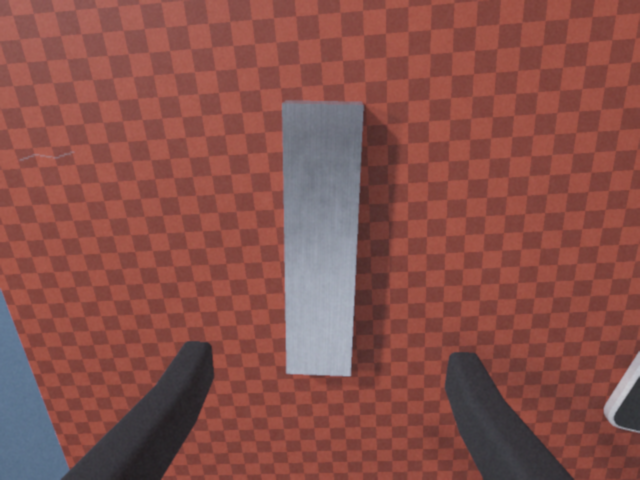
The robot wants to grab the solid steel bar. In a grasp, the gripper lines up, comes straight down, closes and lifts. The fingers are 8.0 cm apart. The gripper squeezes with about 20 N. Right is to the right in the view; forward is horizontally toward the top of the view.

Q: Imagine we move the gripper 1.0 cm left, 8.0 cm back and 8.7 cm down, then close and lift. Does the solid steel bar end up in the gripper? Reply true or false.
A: false
